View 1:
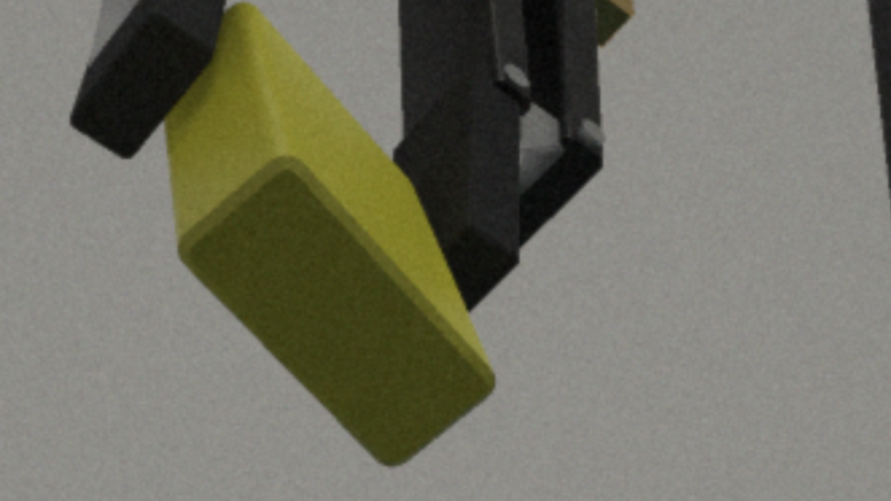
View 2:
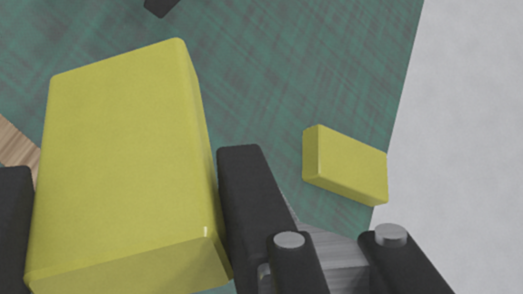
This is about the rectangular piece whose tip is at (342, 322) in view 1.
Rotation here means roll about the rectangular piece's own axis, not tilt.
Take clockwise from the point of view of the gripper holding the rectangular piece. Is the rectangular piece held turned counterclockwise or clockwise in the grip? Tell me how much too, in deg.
14° counterclockwise

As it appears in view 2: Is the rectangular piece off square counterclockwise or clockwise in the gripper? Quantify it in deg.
14° counterclockwise

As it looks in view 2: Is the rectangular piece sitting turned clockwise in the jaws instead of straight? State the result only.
No

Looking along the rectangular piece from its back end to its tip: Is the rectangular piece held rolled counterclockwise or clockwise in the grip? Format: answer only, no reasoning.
Counterclockwise
